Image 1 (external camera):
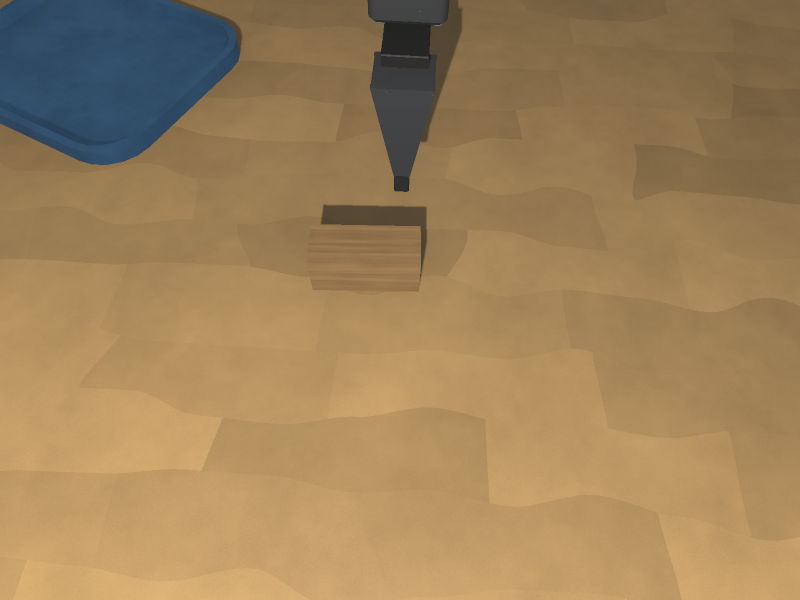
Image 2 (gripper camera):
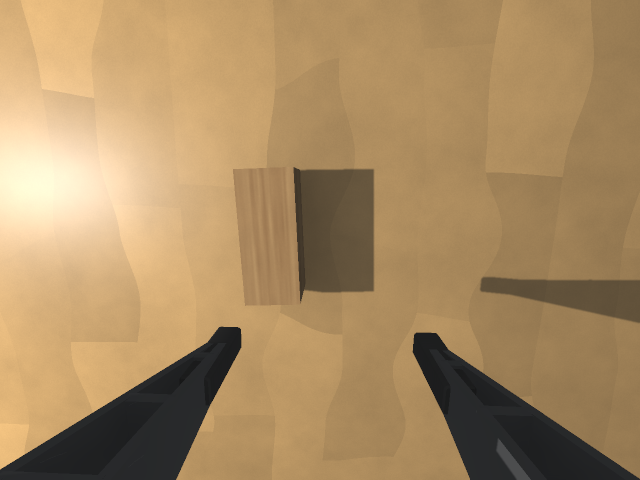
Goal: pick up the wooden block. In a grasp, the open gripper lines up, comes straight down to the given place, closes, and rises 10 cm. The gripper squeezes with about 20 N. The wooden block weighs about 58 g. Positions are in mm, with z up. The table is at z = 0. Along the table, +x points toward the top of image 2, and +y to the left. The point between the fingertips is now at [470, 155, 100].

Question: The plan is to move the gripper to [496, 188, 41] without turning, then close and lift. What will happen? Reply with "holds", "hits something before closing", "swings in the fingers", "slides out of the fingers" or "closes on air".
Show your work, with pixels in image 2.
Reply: Open fingertips: [212, 238] and [326, 240]
Their height above the table: 41 mm
Way in: clear.
Between the pads: nothing. They close 4 mm short of it.
Answer: closes on air

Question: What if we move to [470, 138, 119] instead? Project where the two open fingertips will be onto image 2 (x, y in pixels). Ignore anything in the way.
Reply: [279, 371] and [489, 378]
